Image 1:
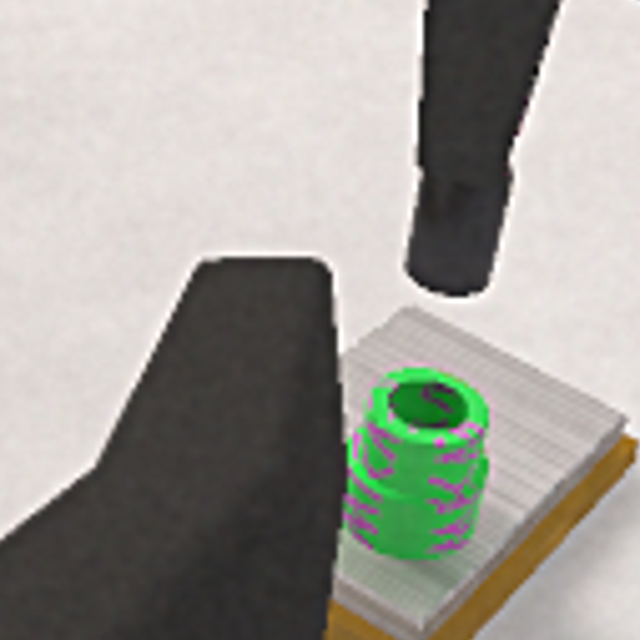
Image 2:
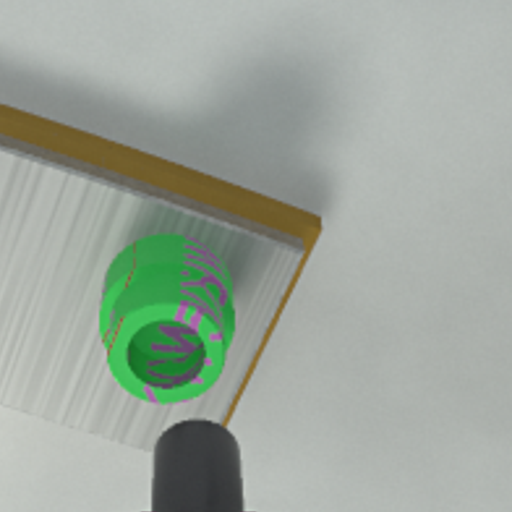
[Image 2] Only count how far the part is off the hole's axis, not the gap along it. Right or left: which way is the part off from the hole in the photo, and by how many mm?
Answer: Right, 5.1 mm
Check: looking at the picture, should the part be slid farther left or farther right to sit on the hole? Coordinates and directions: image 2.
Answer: Farther left
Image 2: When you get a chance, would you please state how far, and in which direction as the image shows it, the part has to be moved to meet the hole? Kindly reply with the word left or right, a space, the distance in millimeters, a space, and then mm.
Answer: left 5.1 mm
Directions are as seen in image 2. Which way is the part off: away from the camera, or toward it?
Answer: away
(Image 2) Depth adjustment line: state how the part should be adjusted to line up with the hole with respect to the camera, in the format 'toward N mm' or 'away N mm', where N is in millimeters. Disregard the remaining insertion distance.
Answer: toward 1.0 mm
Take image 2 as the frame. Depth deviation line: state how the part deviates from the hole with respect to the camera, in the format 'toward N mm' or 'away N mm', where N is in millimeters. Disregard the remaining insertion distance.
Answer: away 1.0 mm
